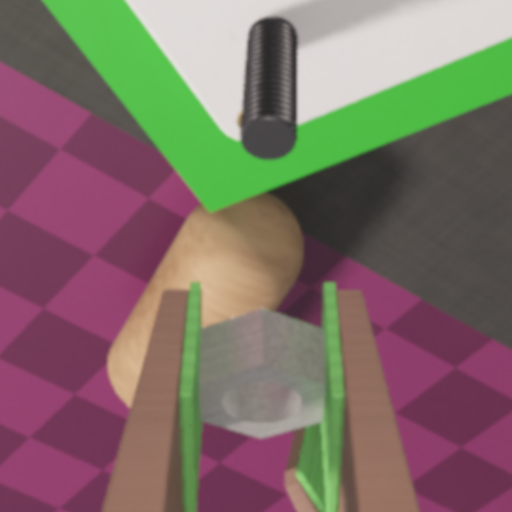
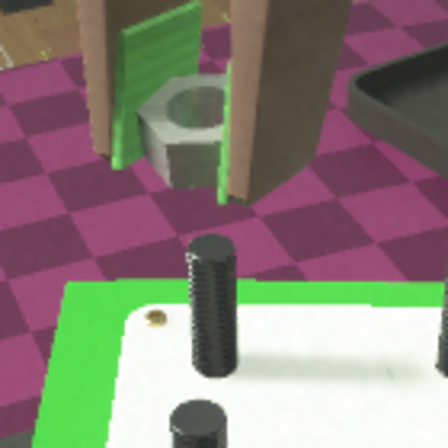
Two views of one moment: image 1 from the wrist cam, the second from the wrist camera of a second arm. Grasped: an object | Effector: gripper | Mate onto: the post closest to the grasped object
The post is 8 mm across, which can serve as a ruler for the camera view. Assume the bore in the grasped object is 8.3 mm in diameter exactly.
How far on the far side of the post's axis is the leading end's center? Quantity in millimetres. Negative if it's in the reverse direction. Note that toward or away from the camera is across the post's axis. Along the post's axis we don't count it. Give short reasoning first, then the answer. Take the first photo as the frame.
The first photo: leading end at (262, 345), post at (268, 140)
The second photo: leading end at (206, 154), post at (198, 416)
Let g be the gap along the axis, d the offset away from the first photo's camera, and s the offset to the right in the first photo
s ≈ 0.3 mm
In the first photo it looks 22.0 mm out along the axis: 0.64 g + 0.77 d = 22.0
In the second photo it looks 30.5 mm out along the axis: 0.73 g - 0.55 d - 0.4 s = 30.5
Solving: g = 39.0 mm, d = -3.9 mm
Answer: -3.9

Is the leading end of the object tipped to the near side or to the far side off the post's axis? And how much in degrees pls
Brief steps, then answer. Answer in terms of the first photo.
Leading end at (262, 345)
10 mm back along its center line: (261, 432)
If it were straight, that would be at (259, 424)
The difference has a component of 8.8 px to the far side
At about 6.2 px/mm, that's 8.8 / 6.2 = 1.4 mm
Its tail end leans asin(1.4 / 10) = 8° that way, so its leading end points to the near side
Answer: Near side, 8 degrees

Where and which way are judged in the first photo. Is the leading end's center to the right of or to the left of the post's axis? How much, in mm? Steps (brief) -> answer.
Leading end at (262, 345), post at (268, 140)
Gap along the axis ≈ 38.8 mm
Pushed straight on, it lands at (271, 117)
Its miss has a component of 2.0 px right
Scale that way ≈ 7.41 px/mm
Offset = 2.0 / 7.41 = 0.3 mm
Answer: Right, 0.3 mm
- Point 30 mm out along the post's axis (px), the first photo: (261, 307)
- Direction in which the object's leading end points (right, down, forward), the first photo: [0.00, -0.69, 0.72]
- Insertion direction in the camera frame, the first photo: [0.02, -0.58, 0.81]
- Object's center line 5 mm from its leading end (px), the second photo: (202, 120)
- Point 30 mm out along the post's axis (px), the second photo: (188, 231)
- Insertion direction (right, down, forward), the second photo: [0.04, 0.69, 0.72]
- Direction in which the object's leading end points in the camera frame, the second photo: [0.09, 0.58, 0.81]
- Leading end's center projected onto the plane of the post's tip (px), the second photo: (215, 400)

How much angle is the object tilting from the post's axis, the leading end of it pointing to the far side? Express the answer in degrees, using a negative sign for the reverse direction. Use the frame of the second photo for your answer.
8

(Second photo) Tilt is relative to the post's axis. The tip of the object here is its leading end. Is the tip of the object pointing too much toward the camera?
No
